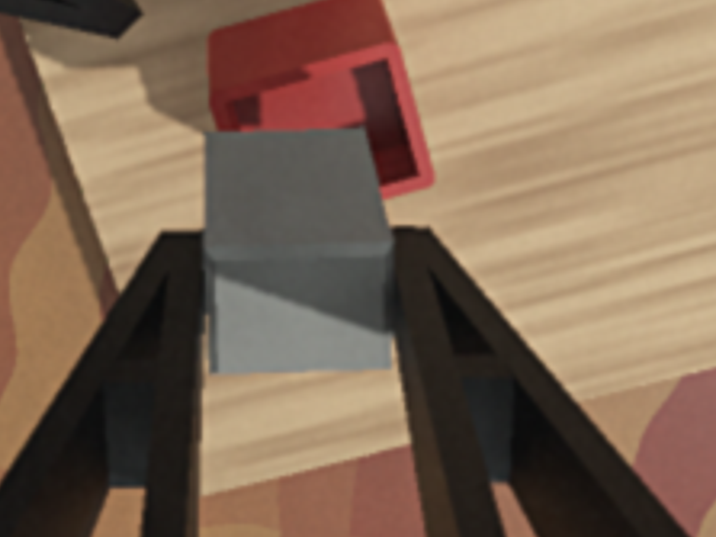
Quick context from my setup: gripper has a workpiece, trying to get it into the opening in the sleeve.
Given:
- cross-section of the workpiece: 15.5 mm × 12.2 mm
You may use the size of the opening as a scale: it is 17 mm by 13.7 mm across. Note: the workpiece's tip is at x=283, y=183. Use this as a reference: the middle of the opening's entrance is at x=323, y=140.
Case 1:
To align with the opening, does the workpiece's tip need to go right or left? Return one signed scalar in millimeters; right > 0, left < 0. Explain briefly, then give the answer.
Tip at x=283, y=183, opening at x=323, y=140
Gap along the axis ≈ 6.4 mm
Pushed straight in, it lands at x=280, y=154
Its miss has a component of 44.6 px left
Scale that way ≈ 9.79 px/mm
Offset = 44.6 / 9.79 = 4.6 mm
Answer: 4.6
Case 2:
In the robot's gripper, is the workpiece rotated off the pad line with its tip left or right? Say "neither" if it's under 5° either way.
neither
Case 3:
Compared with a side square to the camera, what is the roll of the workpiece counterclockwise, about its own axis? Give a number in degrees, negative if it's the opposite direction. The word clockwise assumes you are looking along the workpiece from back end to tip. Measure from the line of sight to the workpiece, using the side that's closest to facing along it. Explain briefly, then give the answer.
Across its tip, its midline runs from x=213, y=185 to x=354, y=181
Square to the camera, that would run from x=214, y=191 to x=353, y=174
So it's rolled about 6° clockwise
Answer: -6
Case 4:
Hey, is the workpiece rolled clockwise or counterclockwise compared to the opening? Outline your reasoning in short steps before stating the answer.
Across its tip, its midline runs from x=213, y=185 to x=354, y=181
Matched to the opening, that would run from x=216, y=201 to x=351, y=164
So it's rolled about 15° clockwise
Answer: clockwise
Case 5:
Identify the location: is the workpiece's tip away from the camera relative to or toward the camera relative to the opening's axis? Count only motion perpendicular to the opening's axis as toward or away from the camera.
away
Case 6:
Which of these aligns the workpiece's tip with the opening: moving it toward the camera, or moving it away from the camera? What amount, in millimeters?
toward, 0.9 mm
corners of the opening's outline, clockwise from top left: x=223, y=103, x=387, y=57, x=420, y=176, x=261, y=219
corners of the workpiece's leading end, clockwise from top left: x=211, y=136, x=354, y=132, x=353, y=228, x=215, y=232
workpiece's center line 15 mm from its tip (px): x=293, y=261
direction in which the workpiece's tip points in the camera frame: [0.00, -0.33, 0.95]
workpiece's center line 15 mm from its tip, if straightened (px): x=293, y=261
